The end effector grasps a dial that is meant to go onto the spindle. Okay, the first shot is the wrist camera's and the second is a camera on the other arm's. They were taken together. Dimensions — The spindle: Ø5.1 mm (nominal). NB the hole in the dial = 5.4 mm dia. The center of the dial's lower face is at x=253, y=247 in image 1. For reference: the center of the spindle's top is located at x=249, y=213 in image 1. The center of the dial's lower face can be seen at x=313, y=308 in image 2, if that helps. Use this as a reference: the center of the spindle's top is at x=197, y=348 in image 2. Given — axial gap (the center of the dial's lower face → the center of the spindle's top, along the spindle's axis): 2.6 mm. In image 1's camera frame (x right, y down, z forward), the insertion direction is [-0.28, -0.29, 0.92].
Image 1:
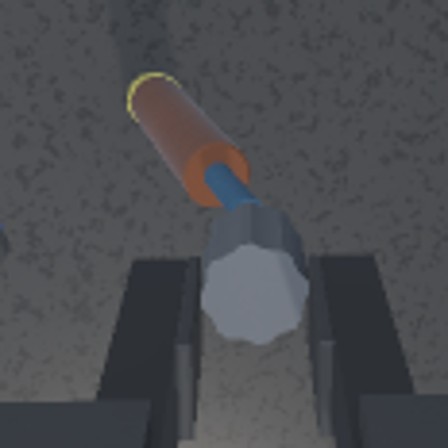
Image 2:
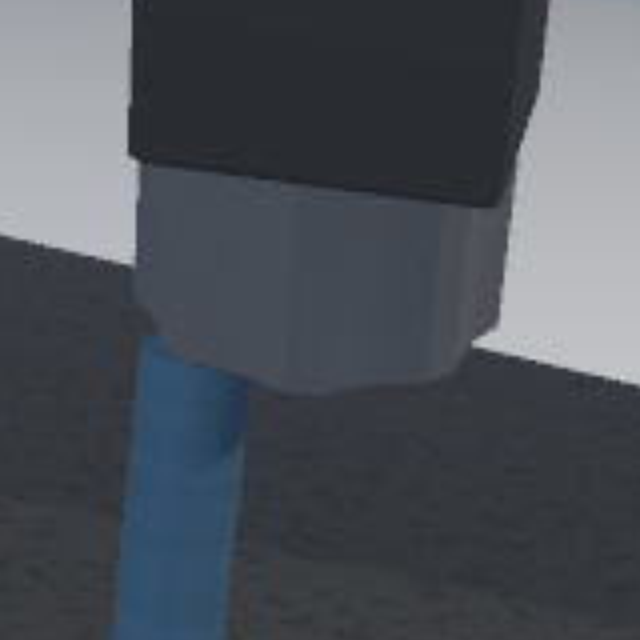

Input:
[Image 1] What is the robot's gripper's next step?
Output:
Tilt the dial's back end 14° right, pivoting on its leading end. Shift the dial 5 mm up in the image. Then push it straight on.
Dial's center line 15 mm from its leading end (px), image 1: x=254, y=282
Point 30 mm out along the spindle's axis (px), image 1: x=303, y=279
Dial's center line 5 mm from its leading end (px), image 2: x=321, y=207
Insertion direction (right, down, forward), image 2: [-0.05, 0.95, 0.31]
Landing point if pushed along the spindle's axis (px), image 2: x=306, y=365
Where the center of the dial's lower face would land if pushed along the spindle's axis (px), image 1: x=249, y=242

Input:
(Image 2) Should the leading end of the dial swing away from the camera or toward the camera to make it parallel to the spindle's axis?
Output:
Toward
